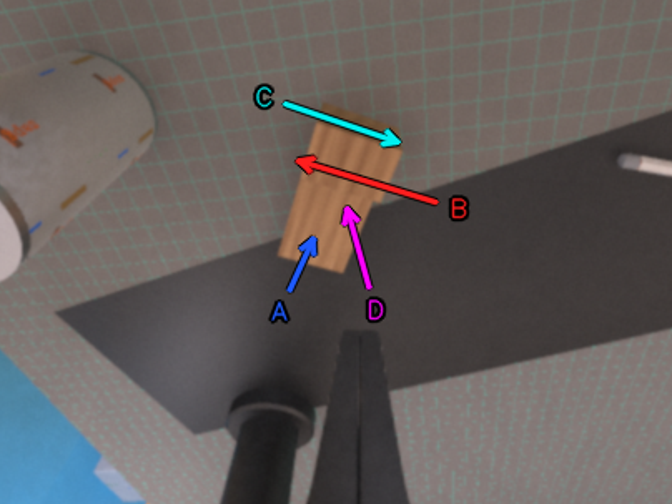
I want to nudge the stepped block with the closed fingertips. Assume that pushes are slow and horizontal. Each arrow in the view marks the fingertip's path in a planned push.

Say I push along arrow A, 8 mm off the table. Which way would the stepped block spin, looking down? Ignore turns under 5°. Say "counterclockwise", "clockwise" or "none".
none

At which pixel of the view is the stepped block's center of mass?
(339, 183)

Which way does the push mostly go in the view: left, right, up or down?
up

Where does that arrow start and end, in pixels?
From (289, 290) to (313, 239)
